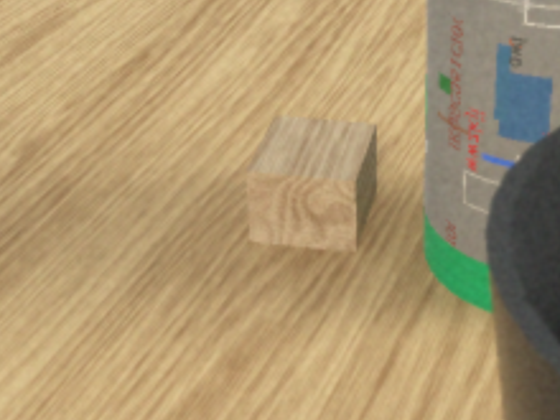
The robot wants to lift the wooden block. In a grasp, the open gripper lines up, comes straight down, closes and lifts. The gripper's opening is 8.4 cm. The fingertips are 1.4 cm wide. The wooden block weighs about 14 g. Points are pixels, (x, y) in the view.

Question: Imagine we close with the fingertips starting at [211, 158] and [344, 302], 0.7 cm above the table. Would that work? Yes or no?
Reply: No
